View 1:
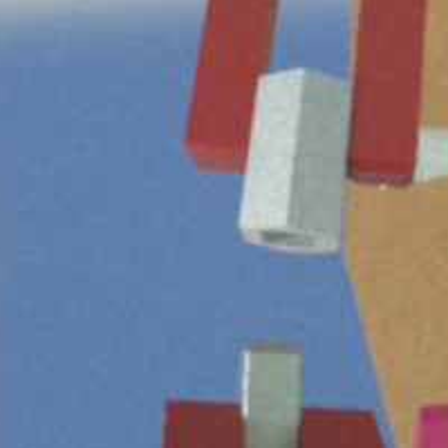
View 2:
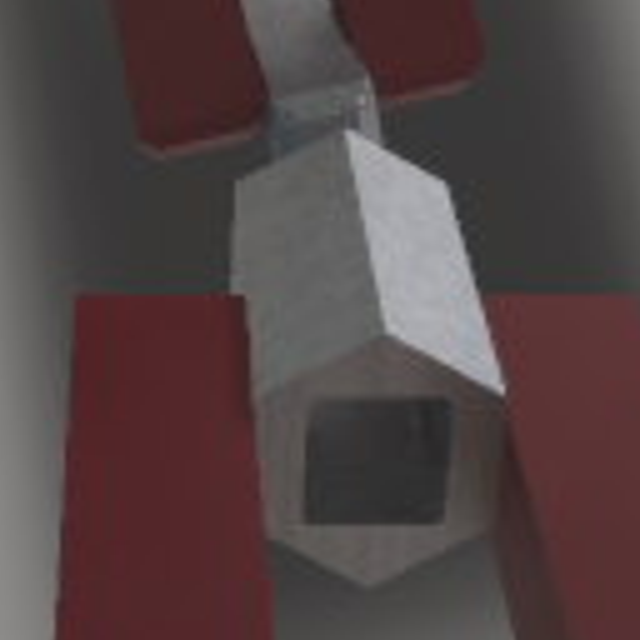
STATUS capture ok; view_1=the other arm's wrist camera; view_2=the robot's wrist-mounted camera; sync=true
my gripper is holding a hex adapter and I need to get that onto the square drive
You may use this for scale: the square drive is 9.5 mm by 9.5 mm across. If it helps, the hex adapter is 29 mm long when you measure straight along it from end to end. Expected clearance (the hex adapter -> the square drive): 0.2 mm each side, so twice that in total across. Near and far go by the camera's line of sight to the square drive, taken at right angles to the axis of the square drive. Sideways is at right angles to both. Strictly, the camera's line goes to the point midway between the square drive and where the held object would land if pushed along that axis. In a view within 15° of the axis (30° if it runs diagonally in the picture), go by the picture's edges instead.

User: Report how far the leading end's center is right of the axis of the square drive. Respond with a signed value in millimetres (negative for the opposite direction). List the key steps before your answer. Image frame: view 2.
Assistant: Leading end at (337, 235), square drive at (332, 146)
Gap along the axis ≈ 17.2 mm
Pushed straight on, it lands at (306, 155)
Its miss has a component of 27.9 px left
Scale that way ≈ 11.14 px/mm
Offset = 27.9 / 11.14 = 2.5 mm
=> -2.5

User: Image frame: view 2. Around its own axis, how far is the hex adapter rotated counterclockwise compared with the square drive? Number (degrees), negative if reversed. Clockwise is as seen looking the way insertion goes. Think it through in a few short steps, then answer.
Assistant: Across its leading end, its midline runs from (232, 235) to (440, 236)
Matched to the square drive, that would run from (234, 255) to (440, 216)
So it's rolled about 12° clockwise
=> -12

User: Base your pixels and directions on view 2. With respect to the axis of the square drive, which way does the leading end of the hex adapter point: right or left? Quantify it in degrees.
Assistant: right, 6°

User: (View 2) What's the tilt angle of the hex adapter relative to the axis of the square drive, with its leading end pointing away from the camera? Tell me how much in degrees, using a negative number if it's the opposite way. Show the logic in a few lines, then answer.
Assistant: Leading end at (337, 235)
20 mm back along its center line: (363, 384)
If it were straight, that would be at (383, 353)
The difference has a component of 21.8 px away from the camera
At about 12.96 px/mm, that's 21.8 / 12.96 = 1.7 mm
Its rear end leans asin(1.7 / 20) = 5° that way, so its leading end points toward the camera
=> -5
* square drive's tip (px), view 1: (271, 341)
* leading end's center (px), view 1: (289, 239)
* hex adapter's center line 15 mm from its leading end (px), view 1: (299, 158)
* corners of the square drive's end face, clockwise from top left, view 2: (283, 115), (366, 96), (381, 176), (298, 196)
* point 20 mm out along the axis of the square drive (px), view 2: (372, 240)
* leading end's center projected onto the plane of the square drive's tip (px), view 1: (286, 342)

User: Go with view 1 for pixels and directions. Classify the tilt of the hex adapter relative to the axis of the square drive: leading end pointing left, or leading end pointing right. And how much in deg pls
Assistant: left, 4°

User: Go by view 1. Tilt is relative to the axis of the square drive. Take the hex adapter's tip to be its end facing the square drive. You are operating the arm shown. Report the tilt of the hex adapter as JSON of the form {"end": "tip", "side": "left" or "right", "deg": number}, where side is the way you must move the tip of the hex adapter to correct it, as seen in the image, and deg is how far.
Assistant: {"end": "tip", "side": "right", "deg": 4}

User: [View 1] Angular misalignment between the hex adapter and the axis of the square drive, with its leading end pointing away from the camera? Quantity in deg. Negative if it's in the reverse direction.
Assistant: -7

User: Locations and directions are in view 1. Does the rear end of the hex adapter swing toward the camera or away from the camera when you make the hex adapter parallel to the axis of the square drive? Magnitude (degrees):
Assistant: toward, 7°

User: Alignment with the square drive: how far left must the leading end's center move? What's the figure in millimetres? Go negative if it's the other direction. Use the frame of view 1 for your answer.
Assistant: 2.4

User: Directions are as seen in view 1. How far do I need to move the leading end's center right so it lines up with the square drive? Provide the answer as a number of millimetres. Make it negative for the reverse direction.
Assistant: -2.4
